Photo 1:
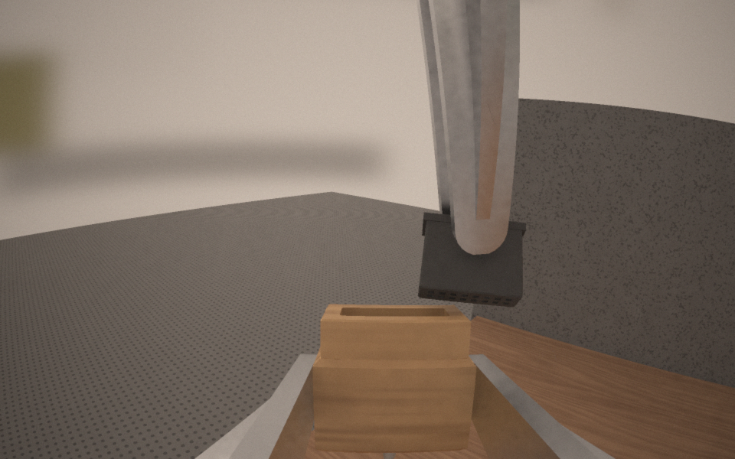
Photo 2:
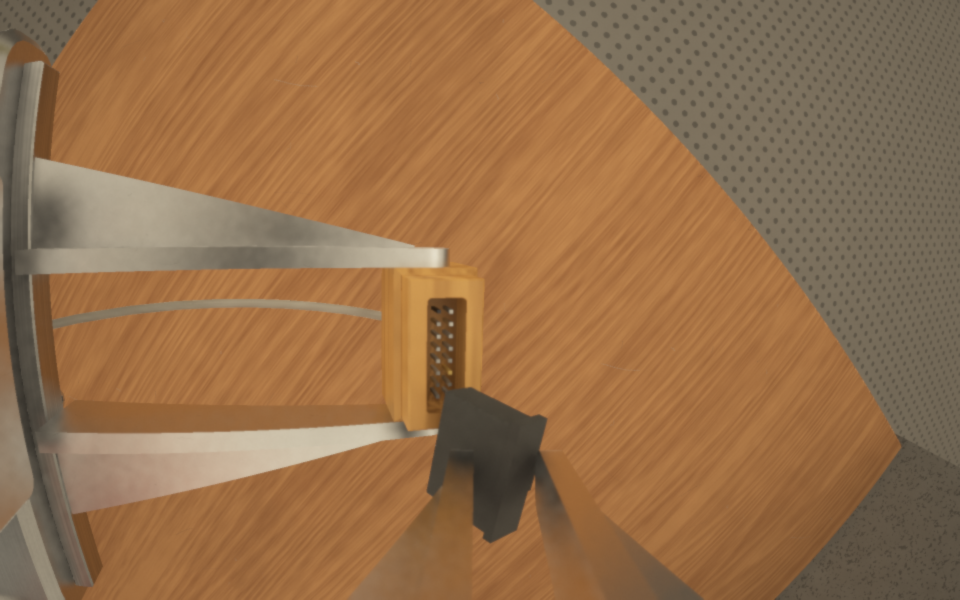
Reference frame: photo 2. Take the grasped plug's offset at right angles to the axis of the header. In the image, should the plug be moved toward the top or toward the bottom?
Top

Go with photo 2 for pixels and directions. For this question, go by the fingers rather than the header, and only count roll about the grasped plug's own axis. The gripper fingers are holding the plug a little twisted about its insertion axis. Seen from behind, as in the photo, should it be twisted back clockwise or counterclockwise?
Counterclockwise

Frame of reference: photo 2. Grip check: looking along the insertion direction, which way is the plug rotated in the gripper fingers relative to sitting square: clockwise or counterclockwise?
Clockwise

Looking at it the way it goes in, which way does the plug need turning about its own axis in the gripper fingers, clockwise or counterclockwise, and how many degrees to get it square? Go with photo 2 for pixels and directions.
15° counterclockwise

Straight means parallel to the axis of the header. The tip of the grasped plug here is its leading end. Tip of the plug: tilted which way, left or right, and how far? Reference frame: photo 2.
29° to the left

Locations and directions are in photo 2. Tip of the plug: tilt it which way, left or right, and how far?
29° to the right

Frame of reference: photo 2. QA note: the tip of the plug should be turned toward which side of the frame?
Right

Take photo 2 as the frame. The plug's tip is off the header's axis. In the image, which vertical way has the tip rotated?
Up

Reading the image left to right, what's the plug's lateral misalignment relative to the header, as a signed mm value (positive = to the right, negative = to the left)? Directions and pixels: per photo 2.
-0.7 mm

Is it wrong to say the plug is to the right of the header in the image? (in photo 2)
Yes

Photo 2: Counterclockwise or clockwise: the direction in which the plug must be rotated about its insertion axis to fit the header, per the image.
counterclockwise
